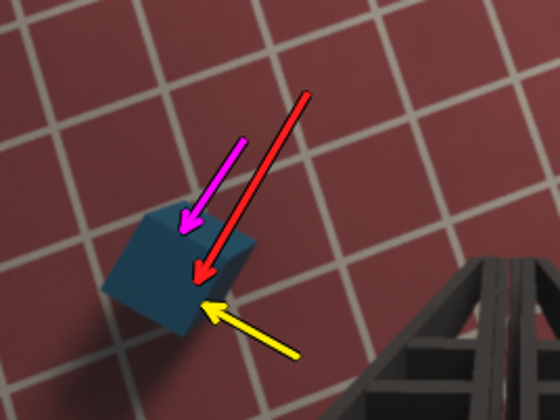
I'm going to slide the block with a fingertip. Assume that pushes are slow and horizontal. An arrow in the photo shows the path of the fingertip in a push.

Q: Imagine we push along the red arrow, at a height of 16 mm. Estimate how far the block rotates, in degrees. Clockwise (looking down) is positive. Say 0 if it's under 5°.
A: 29
